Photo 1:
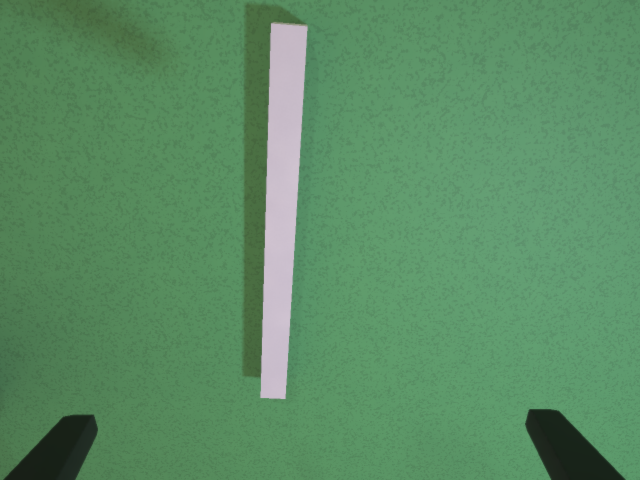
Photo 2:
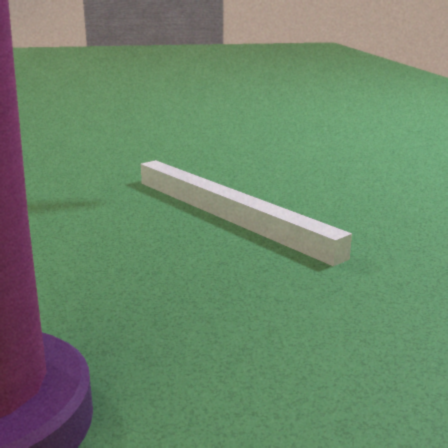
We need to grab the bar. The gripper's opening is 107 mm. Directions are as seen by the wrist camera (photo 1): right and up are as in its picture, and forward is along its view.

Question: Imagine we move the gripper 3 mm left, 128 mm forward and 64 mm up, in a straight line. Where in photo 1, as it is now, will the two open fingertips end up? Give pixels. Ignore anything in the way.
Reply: (208, 203) and (414, 202)

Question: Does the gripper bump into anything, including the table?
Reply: No.
